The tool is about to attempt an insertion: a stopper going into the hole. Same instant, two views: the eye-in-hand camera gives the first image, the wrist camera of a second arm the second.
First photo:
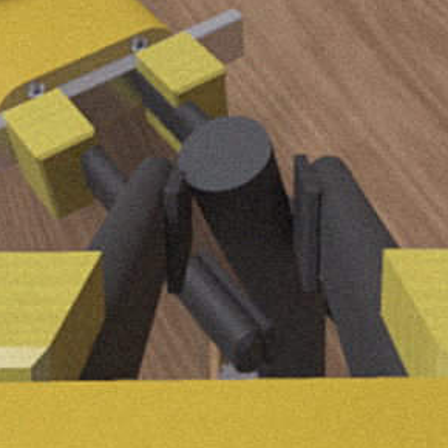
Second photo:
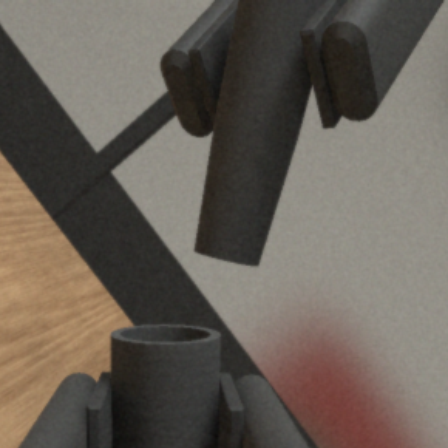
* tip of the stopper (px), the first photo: (281, 293)
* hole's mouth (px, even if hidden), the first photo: (285, 263)
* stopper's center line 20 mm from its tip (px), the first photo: (259, 238)
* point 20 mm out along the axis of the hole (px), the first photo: (282, 201)
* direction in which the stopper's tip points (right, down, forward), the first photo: [0.22, 0.55, 0.80]
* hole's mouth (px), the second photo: (165, 333)
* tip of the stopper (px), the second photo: (226, 258)
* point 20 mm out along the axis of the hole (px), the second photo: (165, 209)
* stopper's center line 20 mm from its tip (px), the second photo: (253, 142)
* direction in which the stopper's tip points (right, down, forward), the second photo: [-0.22, 0.93, 0.29]
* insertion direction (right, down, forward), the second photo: [-0.01, 0.95, 0.30]
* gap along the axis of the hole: 11.2 mm
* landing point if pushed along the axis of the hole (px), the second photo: (224, 321)
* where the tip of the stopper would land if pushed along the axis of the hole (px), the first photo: (283, 325)
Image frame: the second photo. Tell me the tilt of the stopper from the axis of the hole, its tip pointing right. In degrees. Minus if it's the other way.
-12
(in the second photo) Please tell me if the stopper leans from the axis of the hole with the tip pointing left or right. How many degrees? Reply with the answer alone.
left, 12°
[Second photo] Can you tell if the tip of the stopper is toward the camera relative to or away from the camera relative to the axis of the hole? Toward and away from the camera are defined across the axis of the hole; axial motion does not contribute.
away
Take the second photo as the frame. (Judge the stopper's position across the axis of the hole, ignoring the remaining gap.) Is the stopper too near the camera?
No
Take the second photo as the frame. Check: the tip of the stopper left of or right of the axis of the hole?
right
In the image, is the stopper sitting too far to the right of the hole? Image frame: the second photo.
Yes
